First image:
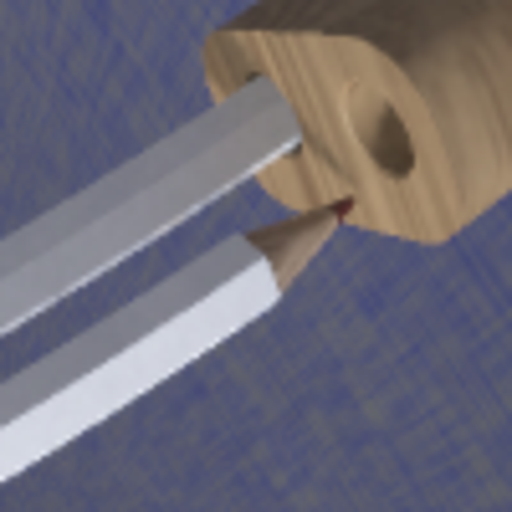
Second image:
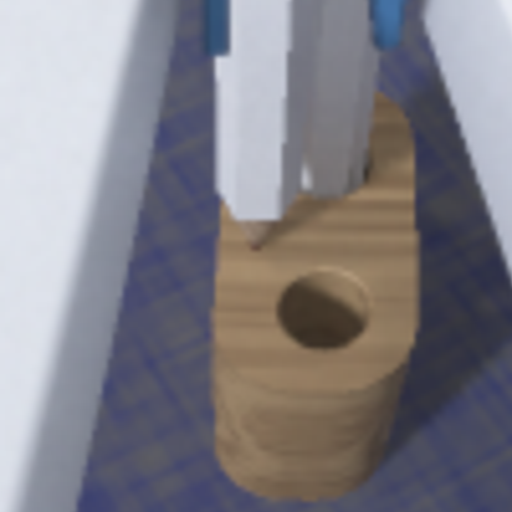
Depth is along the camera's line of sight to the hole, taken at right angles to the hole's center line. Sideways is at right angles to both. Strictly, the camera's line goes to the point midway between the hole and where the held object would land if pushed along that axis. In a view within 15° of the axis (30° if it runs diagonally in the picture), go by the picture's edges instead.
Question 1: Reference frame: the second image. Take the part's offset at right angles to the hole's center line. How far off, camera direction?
8 mm too far from the camera.

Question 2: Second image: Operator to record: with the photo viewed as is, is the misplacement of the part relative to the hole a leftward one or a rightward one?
Leftward

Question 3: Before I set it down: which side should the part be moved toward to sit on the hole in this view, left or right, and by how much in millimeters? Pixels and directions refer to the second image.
Right, 9 millimeters
